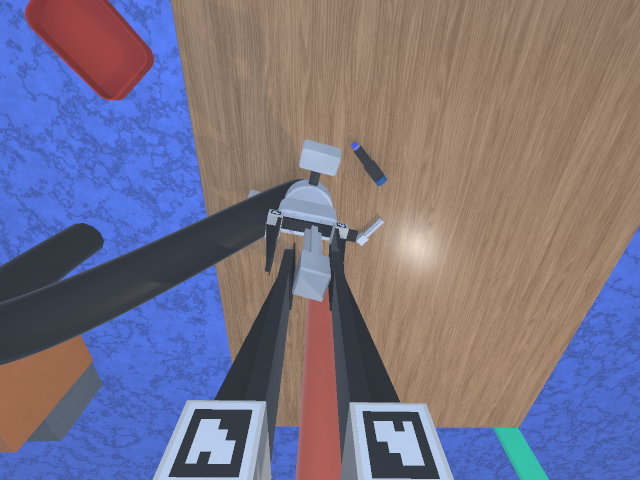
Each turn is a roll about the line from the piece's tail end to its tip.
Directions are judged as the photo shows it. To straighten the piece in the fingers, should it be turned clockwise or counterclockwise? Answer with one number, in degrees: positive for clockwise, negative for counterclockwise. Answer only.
-16

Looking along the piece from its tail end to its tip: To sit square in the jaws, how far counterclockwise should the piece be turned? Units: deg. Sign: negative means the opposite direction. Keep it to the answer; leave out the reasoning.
16
